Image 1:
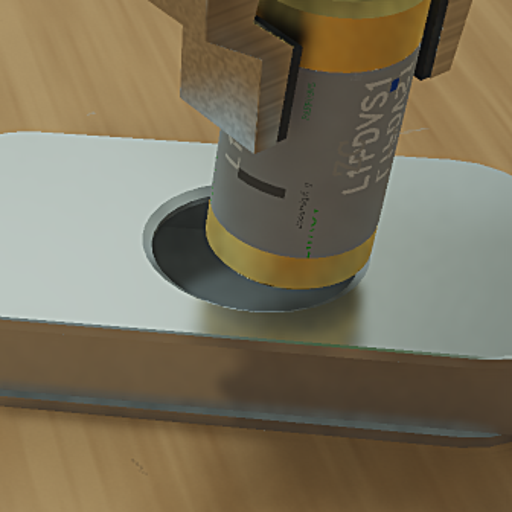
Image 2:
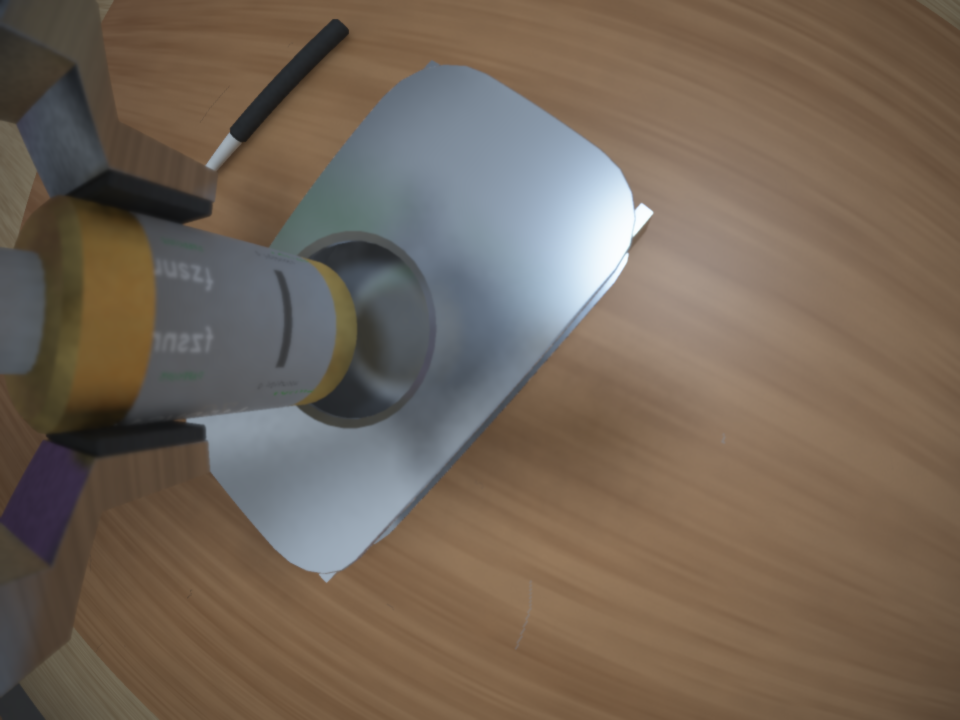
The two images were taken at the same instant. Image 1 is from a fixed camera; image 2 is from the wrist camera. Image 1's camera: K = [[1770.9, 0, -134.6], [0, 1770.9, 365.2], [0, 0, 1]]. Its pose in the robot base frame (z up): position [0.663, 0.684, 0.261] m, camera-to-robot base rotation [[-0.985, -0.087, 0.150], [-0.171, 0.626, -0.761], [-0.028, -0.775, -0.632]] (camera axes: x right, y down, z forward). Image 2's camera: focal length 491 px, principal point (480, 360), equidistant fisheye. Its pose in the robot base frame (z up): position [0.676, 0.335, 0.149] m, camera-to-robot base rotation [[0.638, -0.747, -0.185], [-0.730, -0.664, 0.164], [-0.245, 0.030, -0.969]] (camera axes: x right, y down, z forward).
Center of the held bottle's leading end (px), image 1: (287, 242)
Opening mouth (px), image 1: (255, 244)
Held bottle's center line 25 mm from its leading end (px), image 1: (306, 140)
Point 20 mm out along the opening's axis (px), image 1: (266, 161)
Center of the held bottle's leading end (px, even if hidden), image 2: (302, 332)
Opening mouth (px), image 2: (342, 329)
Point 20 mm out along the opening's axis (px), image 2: (291, 326)
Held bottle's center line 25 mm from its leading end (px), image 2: (221, 326)
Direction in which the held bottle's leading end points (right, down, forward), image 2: [0.31, 0.00, 0.95]
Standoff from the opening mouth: 4.8 mm
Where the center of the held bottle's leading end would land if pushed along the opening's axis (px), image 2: (314, 332)
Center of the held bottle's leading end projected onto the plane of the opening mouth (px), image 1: (284, 262)
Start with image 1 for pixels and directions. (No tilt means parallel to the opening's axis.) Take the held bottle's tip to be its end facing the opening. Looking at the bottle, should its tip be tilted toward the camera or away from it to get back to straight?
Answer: toward
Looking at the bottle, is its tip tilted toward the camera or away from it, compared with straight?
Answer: away
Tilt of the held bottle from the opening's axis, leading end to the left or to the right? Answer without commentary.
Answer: Left
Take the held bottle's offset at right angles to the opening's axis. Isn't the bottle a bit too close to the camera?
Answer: Yes
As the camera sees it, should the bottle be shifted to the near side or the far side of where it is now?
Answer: the far side
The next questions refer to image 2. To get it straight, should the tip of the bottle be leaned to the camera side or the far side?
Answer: Lean it 4° to the far side.
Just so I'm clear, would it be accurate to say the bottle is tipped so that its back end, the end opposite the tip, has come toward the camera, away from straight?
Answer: No
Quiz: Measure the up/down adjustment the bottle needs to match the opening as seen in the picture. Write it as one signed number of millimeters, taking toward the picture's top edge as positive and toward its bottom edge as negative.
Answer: +1.1 mm
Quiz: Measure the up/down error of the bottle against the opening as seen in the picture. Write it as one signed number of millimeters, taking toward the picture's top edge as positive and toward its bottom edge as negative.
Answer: -1.1 mm
